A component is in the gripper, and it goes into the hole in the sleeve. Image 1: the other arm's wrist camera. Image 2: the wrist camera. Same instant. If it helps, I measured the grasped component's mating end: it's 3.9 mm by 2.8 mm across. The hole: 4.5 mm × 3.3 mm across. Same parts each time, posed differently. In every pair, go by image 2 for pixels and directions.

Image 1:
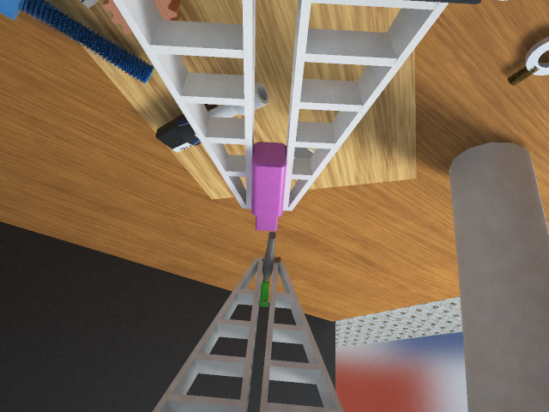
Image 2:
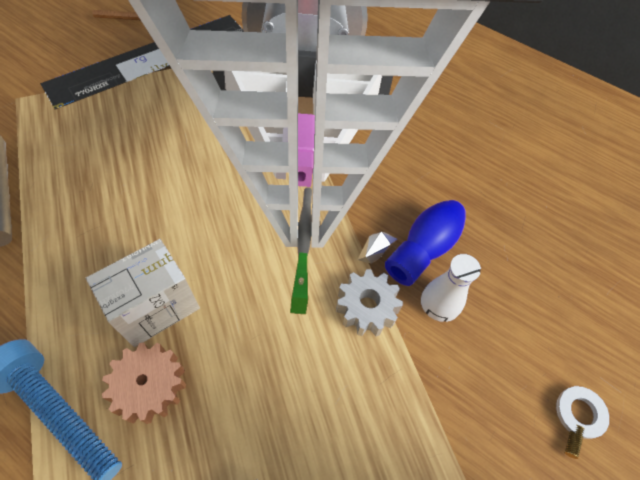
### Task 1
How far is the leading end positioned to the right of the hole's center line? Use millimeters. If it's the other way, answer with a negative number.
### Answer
2.4
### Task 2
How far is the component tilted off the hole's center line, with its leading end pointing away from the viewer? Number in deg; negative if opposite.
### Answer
0.2
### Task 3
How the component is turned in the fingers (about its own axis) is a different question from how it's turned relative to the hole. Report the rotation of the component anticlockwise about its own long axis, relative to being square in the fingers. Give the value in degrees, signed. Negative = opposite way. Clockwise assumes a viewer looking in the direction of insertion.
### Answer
-4.0
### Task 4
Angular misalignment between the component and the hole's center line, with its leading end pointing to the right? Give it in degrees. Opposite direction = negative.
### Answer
2.5
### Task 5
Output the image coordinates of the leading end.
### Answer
[307, 191]
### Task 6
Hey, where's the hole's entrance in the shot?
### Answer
[301, 176]
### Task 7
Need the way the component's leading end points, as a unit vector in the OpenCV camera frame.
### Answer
[0.03, -0.72, 0.69]
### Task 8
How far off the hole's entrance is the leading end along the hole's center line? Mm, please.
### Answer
7.9 mm

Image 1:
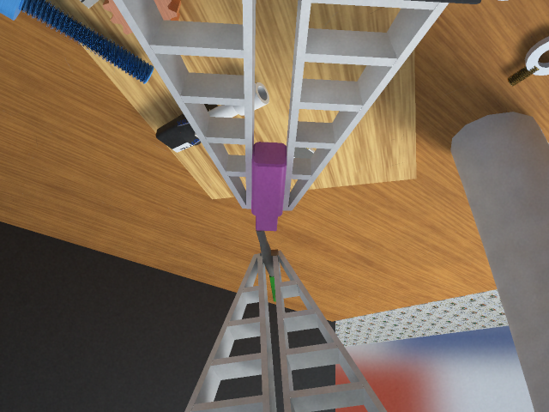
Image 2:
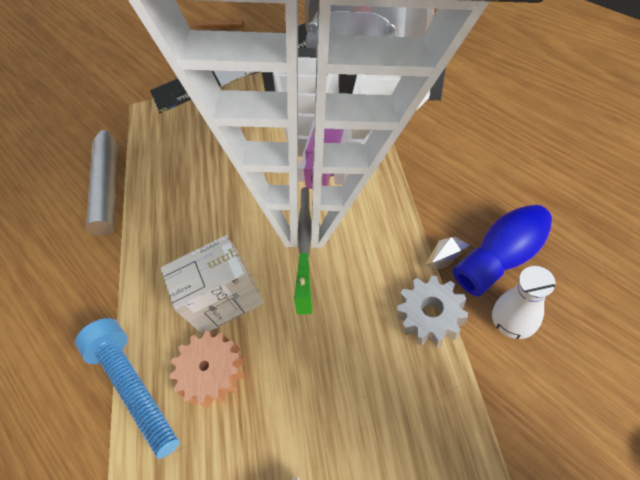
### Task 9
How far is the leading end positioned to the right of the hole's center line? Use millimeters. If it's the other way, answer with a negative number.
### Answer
-2.1
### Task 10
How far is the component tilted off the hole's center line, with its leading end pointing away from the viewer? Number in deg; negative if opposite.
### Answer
4.0
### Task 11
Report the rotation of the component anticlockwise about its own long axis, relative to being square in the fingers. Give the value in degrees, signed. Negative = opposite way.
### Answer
6.0
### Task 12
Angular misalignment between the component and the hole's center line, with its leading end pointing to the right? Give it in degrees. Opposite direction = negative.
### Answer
-11.0
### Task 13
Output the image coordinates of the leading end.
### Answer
[305, 191]
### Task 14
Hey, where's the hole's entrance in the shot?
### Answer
[315, 179]
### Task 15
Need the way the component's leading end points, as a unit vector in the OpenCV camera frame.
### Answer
[-0.01, -0.73, 0.69]
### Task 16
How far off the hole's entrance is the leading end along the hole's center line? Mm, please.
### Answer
5.2 mm

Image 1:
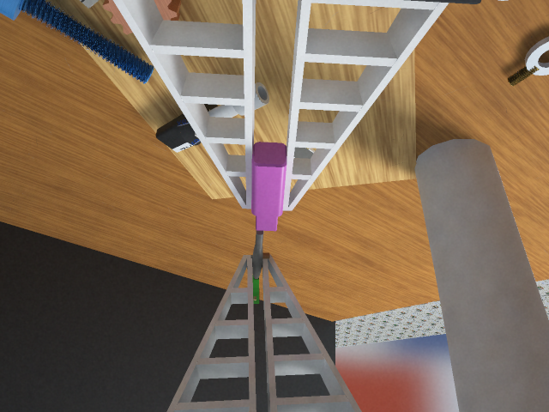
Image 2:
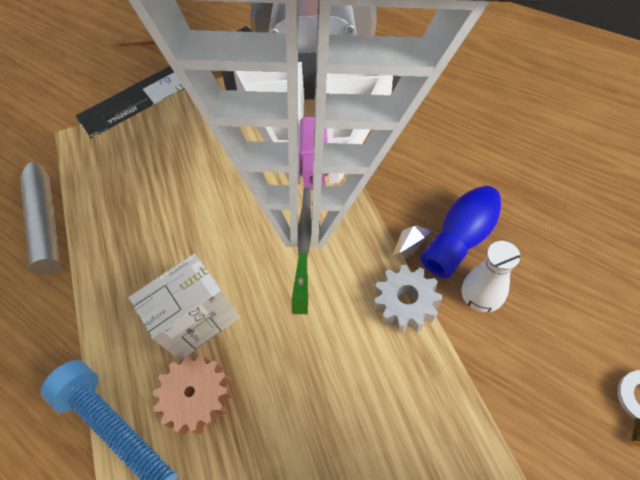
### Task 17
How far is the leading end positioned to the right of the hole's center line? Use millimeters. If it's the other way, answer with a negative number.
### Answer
-2.3
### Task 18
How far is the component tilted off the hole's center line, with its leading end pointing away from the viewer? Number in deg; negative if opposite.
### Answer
-0.1
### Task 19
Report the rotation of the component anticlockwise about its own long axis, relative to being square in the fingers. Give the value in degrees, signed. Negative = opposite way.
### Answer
0.0
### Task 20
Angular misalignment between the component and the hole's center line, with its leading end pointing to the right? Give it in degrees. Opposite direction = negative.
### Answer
2.0
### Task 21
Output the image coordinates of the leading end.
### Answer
[307, 191]
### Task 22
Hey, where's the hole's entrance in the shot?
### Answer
[314, 180]
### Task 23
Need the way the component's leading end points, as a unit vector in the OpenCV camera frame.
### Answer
[0.02, -0.73, 0.69]
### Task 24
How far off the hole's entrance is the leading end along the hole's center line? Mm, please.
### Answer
5.7 mm

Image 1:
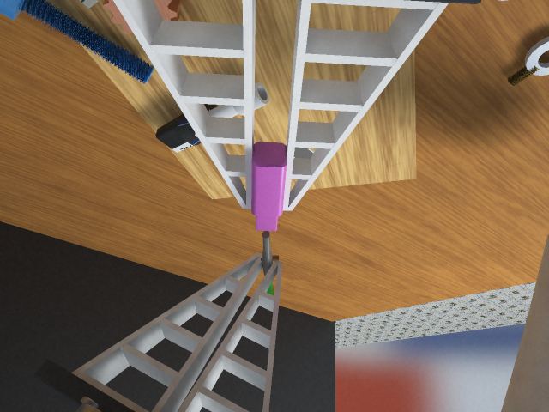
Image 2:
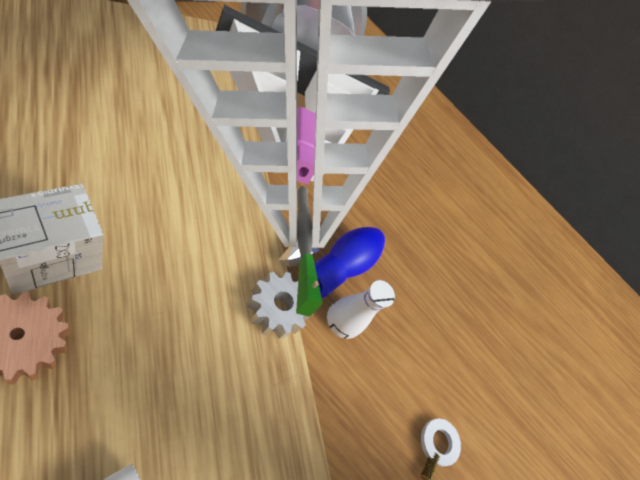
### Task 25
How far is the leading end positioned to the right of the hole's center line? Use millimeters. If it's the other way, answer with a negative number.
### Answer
-0.4
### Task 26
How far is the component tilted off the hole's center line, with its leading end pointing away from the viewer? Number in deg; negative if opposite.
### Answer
-1.6
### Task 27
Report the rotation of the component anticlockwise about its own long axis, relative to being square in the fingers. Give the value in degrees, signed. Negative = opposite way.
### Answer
-27.9
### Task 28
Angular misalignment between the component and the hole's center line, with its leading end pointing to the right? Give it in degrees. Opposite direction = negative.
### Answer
-3.2
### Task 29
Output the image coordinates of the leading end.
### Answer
[302, 190]
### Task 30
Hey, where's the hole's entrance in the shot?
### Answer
[303, 172]
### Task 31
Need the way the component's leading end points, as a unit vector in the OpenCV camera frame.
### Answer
[-0.07, -0.75, 0.66]
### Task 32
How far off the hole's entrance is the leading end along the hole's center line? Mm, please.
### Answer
8.6 mm

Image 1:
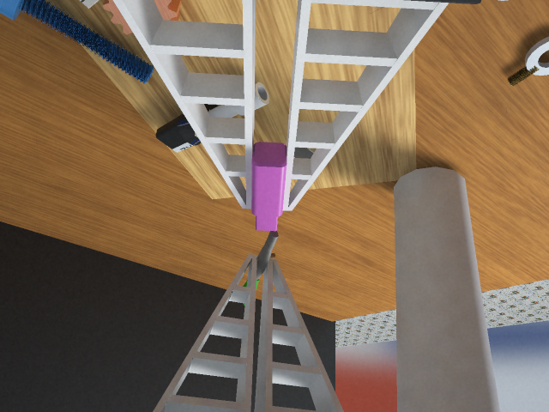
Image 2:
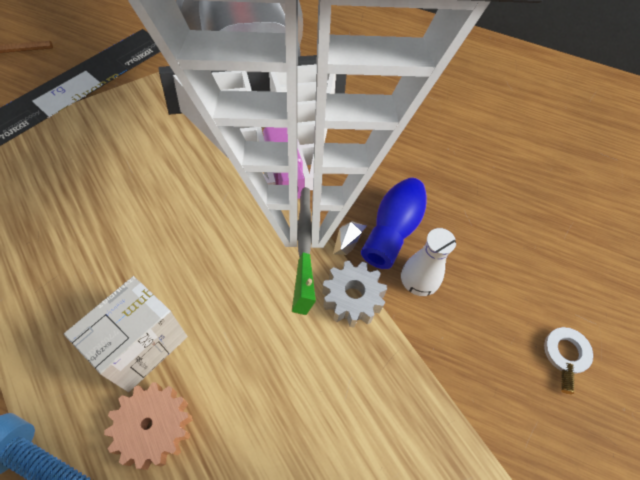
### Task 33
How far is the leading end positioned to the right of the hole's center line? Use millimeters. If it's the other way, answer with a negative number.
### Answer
3.6
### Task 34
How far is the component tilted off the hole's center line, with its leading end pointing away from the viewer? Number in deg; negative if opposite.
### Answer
3.6
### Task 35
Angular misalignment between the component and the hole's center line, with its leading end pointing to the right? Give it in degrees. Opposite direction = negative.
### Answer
12.8
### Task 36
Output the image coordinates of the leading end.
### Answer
[305, 191]
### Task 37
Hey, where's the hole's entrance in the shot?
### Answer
[293, 189]
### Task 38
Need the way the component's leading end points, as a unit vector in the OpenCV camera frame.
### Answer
[-0.01, -0.73, 0.69]
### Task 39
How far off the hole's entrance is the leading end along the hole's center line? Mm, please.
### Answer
4.0 mm
